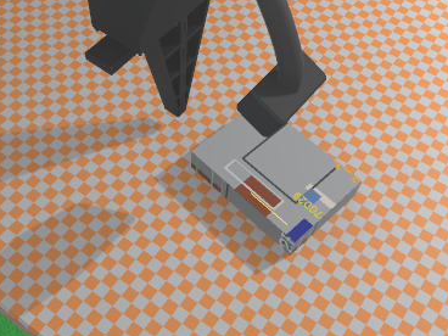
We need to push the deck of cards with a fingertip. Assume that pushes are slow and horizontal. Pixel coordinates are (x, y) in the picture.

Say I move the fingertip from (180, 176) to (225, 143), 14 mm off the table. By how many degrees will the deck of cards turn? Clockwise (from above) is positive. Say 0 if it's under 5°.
24
